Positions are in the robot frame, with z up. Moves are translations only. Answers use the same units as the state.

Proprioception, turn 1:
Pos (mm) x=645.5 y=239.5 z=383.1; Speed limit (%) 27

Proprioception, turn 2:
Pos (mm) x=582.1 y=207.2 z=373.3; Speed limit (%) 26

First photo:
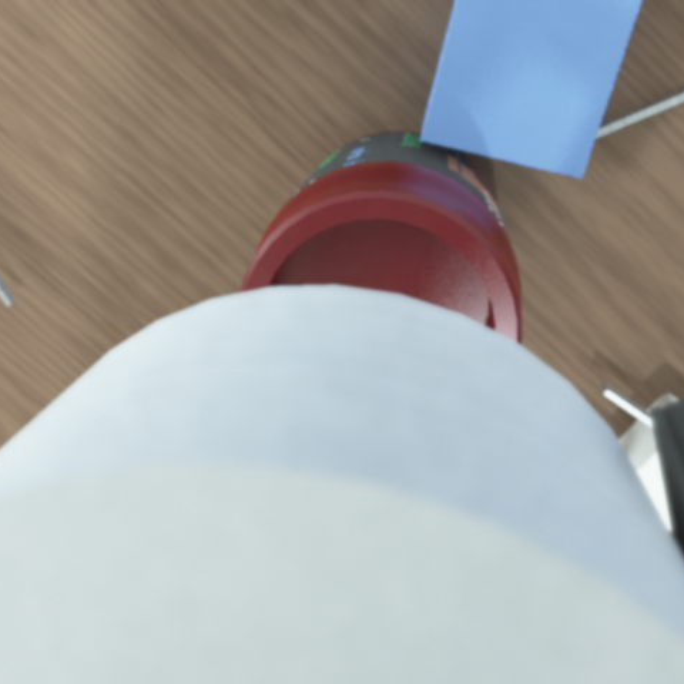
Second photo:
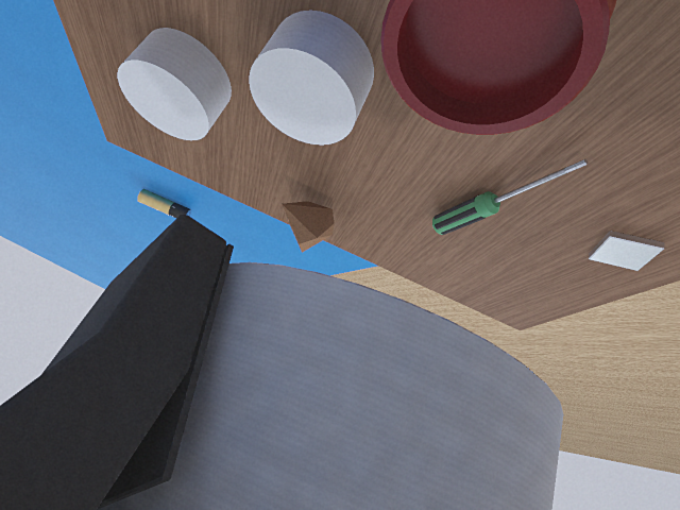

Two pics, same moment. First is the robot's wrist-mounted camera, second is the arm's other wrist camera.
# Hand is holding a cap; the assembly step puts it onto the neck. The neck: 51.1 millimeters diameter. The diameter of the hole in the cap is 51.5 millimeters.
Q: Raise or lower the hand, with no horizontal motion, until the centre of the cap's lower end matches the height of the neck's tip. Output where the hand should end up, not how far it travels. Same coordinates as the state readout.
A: x=582.1 y=207.2 z=294.7
